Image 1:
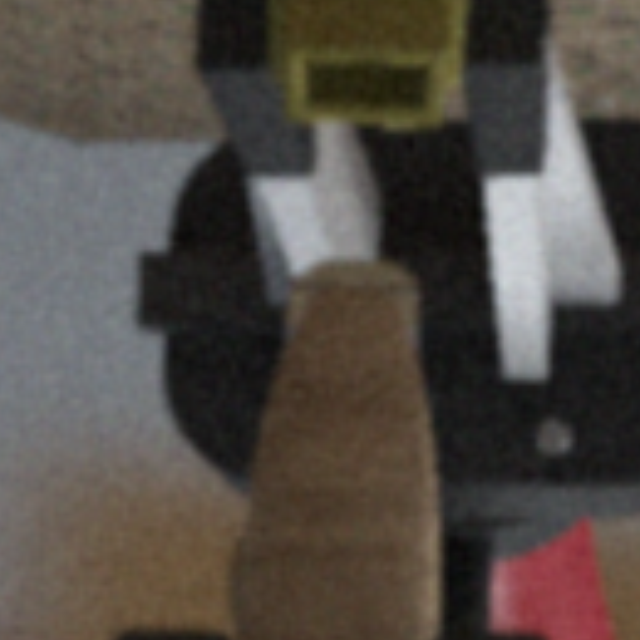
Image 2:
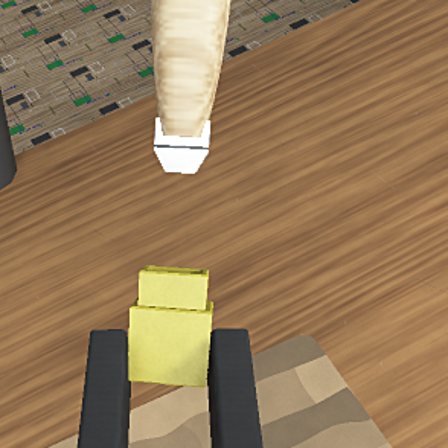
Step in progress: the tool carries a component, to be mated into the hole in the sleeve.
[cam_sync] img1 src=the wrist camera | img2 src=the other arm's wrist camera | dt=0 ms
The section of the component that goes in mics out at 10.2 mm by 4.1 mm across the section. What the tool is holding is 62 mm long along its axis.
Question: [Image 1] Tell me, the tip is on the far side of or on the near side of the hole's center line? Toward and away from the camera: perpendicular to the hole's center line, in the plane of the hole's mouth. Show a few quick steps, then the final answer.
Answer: Image 1: tip at [355, 270], hole at [363, 88]
Image 2: tip at [180, 172], hole at [175, 269]
Let g be the gap along the axis, d the offset away from image 1's camera, and s the offset to the right in image 1
s ≈ 0.2 mm
In image 1 it looks 14.2 mm out along the axis: 0.59 g + 0.81 d = 14.2
In image 2 it looks 18.5 mm out along the axis: 0.99 g - 0.17 d - 0.02 s = 18.5
Solving: g = 19.3 mm, d = 3.5 mm
Final answer: Far side
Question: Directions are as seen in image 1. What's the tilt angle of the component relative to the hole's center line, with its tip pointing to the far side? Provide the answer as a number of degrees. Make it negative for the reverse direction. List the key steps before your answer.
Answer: Tip at [355, 270]
30 mm back along its center line: [340, 539]
If it were straight, that would be at [339, 550]
The difference has a component of 10.6 px to the near side
At about 8.87 px/mm, that's 10.6 / 8.87 = 1.2 mm
Its tail end leans asin(1.2 / 30) = 2° that way, so its tip points to the far side
Final answer: 2
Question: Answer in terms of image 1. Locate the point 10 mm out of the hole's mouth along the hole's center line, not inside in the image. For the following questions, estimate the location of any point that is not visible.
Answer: [359, 162]
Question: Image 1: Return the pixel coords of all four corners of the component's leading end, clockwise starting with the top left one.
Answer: [321, 258], [390, 260], [389, 282], [321, 280]
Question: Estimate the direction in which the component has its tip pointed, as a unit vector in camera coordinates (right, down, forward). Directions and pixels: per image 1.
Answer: [0.06, -0.80, 0.59]
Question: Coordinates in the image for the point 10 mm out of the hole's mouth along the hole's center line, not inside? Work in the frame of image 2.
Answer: [178, 221]
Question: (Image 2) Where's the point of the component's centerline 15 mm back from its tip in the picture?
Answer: [185, 87]
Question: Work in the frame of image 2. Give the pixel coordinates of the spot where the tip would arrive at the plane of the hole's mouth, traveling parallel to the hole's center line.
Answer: [174, 272]
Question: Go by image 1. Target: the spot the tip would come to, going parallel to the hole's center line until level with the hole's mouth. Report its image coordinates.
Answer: [364, 121]
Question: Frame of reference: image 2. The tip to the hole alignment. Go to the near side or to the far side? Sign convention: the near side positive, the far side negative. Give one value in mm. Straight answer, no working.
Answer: -3.5
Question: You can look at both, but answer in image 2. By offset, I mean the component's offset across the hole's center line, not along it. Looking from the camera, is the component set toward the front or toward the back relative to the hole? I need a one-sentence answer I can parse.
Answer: It is set toward the front.
